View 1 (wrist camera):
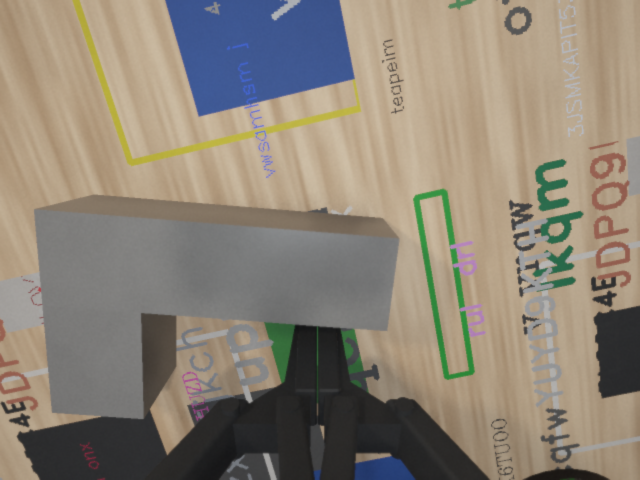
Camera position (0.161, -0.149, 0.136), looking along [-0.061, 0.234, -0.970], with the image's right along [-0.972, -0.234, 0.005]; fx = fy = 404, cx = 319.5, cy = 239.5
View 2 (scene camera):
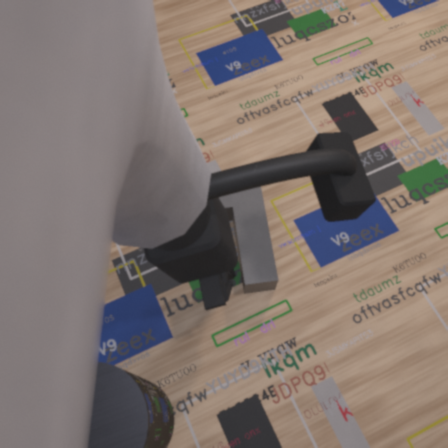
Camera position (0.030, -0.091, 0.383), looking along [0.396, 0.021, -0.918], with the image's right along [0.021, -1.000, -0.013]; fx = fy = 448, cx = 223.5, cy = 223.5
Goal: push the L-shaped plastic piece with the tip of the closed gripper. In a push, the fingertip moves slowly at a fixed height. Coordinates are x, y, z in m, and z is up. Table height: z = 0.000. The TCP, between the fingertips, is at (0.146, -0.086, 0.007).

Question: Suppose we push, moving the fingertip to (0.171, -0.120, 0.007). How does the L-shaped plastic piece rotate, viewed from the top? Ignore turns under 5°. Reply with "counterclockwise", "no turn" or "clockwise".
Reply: counterclockwise

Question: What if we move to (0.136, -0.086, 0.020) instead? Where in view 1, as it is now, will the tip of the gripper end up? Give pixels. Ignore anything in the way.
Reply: (348, 355)

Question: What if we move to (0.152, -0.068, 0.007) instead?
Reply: (290, 372)

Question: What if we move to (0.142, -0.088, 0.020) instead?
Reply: (331, 345)

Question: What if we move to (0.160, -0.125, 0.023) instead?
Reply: (301, 224)

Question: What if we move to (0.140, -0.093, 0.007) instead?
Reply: (340, 317)
